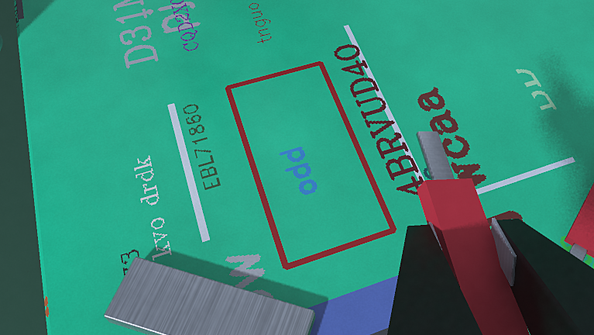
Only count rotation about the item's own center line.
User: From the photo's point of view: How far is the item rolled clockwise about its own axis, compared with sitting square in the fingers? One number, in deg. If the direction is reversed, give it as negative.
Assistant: 20

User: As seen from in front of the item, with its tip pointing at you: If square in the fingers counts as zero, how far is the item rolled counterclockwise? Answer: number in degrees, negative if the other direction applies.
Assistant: 20
